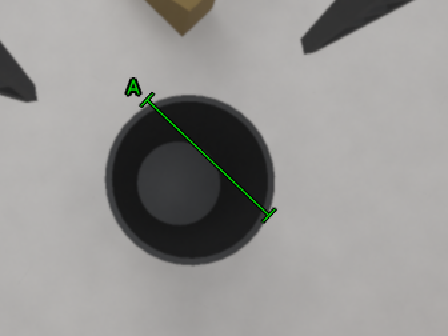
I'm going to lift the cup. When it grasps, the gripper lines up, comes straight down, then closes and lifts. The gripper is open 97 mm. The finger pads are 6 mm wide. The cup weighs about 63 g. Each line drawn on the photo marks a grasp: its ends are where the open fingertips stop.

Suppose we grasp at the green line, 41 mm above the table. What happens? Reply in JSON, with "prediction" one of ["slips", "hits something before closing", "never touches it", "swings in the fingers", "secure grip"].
{"prediction": "secure grip"}
